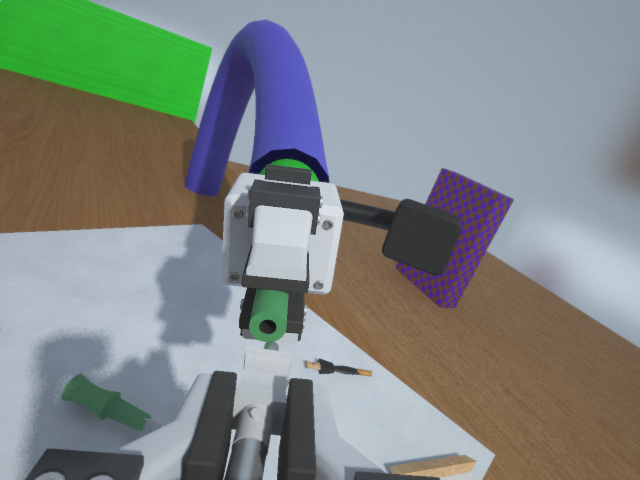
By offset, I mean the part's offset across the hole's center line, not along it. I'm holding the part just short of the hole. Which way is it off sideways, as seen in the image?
Right.

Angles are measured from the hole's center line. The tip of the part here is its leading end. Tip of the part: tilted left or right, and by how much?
Right by 4°

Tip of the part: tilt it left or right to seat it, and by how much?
Left by 4°

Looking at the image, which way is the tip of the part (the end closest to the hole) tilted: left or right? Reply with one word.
right
